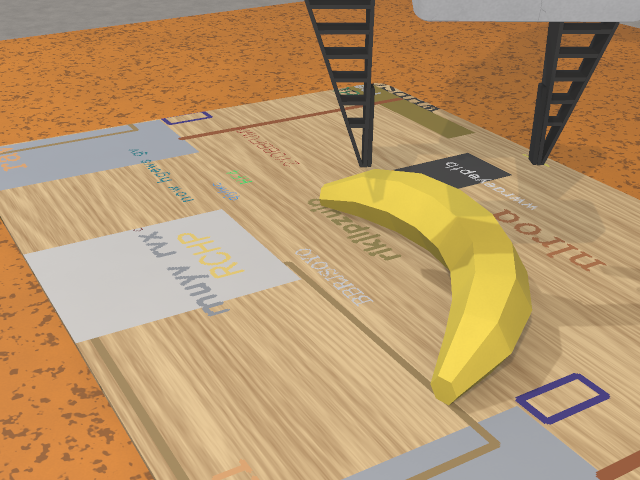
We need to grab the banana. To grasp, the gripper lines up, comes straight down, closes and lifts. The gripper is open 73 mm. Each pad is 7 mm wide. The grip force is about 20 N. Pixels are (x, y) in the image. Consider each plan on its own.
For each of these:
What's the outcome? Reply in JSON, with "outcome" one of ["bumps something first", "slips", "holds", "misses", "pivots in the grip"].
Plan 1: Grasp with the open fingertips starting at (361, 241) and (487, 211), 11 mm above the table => {"outcome": "holds"}
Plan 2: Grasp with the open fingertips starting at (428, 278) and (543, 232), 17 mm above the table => {"outcome": "slips"}
